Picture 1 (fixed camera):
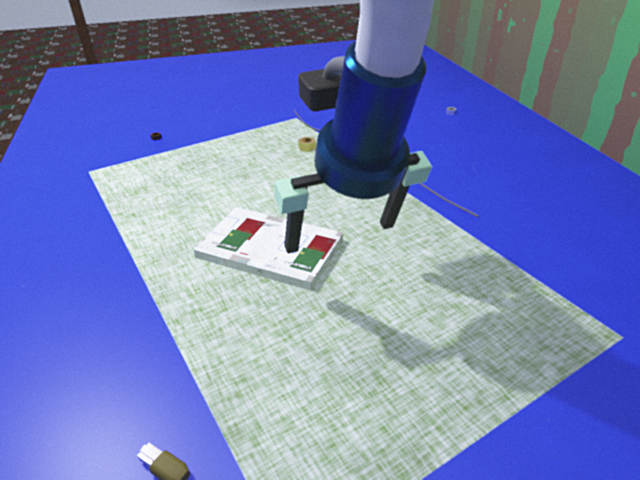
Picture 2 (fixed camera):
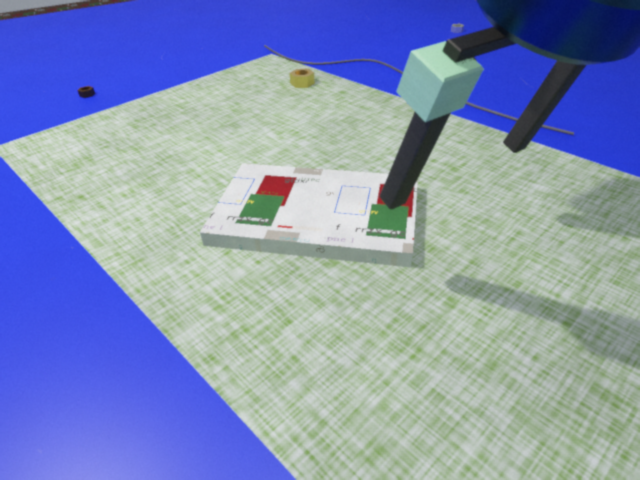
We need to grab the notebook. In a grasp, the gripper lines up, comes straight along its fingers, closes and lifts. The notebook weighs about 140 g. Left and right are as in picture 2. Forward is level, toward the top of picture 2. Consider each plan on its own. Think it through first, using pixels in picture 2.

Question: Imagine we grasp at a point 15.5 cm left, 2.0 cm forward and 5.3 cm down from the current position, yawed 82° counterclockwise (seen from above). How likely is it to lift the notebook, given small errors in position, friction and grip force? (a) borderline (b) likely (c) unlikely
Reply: Open fingertips: [209, 194] and [246, 263]
Their height above the table: 0.7 cm
Way in: clear.
The fingers overlap it by 0.8 cm from their tips.
They meet a corner or a slope.
That's too steep for friction to hold.
Answer: c

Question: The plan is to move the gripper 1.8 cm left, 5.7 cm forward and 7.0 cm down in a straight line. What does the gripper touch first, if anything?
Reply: Path of the gripper's tip: [457, 171] to [405, 210]
Height above the table: 6.0 cm to -1.1 cm
After 5.9 cm, a finger hits the notebook at [364, 232].
Answer: The notebook

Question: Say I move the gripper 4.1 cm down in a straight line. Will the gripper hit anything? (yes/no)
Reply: Path of the gripper's tip: [457, 171] to [448, 224]
Height above the table: 6.0 cm to 1.8 cm
Nothing is in the way.
Answer: no

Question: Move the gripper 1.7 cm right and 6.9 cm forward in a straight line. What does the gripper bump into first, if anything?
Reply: Path of the gripper's tip: [457, 171] to [459, 120]
Height above the table: 6.0 cm to 6.0 cm
Nothing is in the way.
Answer: Nothing

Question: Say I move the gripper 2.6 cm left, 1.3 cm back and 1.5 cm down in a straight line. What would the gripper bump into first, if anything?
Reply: Path of the gripper's tip: [457, 171] to [416, 204]
Height above the table: 6.0 cm to 4.4 cm
Nothing is in the way.
Answer: Nothing
